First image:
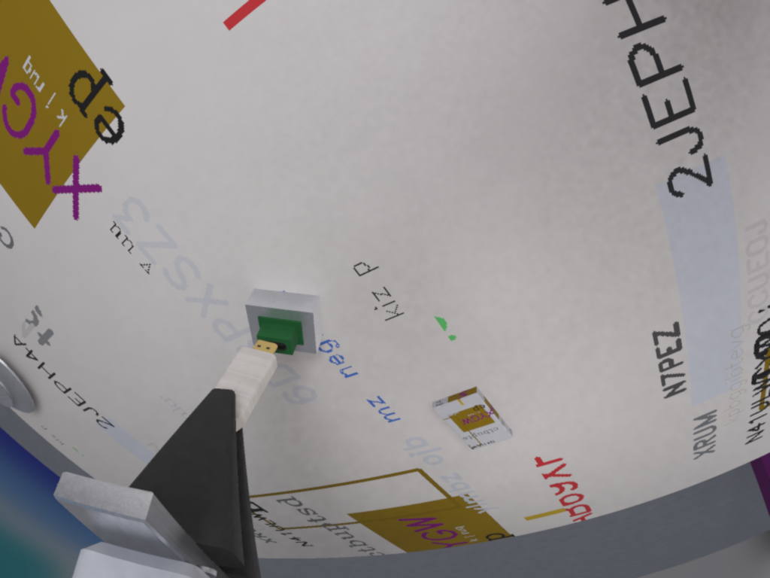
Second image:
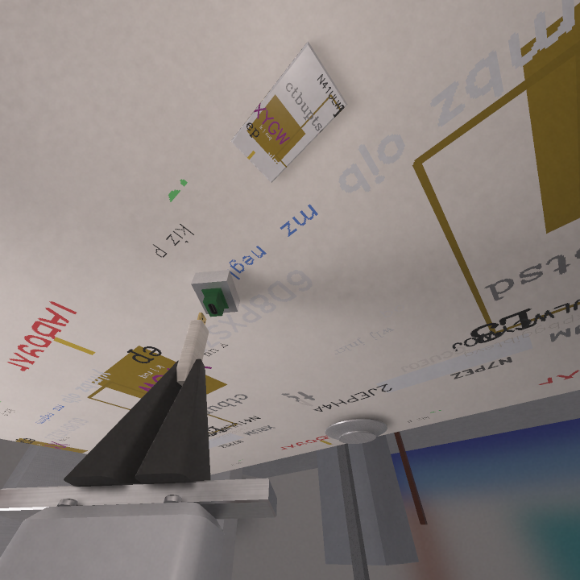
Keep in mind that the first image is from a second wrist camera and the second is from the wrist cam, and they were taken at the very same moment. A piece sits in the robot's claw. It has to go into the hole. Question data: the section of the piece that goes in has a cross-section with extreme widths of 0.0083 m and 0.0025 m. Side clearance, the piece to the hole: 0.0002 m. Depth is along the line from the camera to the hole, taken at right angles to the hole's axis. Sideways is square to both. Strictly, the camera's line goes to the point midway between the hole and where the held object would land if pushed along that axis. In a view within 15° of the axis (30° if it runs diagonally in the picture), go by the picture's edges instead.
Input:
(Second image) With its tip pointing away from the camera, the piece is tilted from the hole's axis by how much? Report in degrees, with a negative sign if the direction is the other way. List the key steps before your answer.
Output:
Tip at x=202, y=316
30 mm back along its center line: x=190, y=363
If it were straight, that would be at x=189, y=360
The difference has a component of 3.1 px away from the camera
At about 0.97 px/mm, that's 3.1 / 0.97 = 3.2 mm
Its tail end leans asin(3.2 / 30) = 6° that way, so its tip points toward the camera
Final answer: -6
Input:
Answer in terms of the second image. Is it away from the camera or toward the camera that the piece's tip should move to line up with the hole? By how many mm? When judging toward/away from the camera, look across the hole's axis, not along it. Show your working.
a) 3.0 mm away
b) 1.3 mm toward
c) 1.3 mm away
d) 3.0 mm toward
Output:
The second image: tip at x=202, y=316, hole at x=212, y=309
The first image: tip at x=267, y=343, hole at x=274, y=345
Let g be the gap along the axis, d the offset away from the second image's camera, and s the offset to the right in the second image
s ≈ -4.5 mm
In the second image it looks 5.5 mm out along the axis: 0.76 g + 0.65 d + 0.01 s = 5.5
In the first image it looks -2.6 mm across the axis (right is positive): -1.0 d - 0.09 s = -2.6
Solving: g = 4.7 mm, d = 3.0 mm
Final answer: d
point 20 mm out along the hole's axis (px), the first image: x=258, y=384
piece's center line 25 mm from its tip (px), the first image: x=237, y=392
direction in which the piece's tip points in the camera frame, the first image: [0.23, -0.56, 0.80]
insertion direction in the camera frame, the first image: [0.12, -0.60, 0.79]
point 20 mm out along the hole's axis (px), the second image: x=205, y=335
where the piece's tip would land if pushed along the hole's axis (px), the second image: x=204, y=310
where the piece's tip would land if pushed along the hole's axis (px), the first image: x=271, y=335
